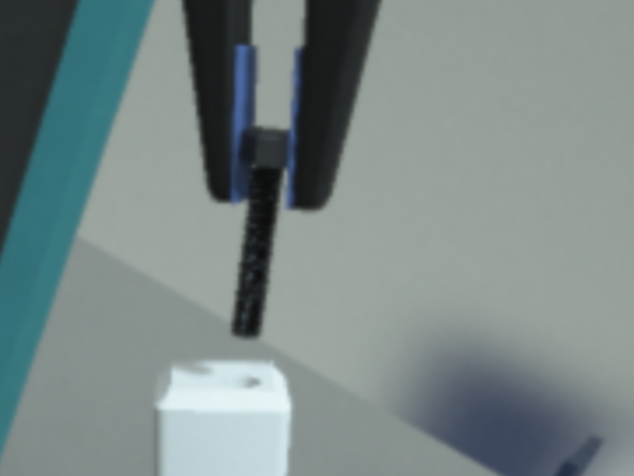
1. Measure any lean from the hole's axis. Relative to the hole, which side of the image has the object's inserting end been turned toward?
Left
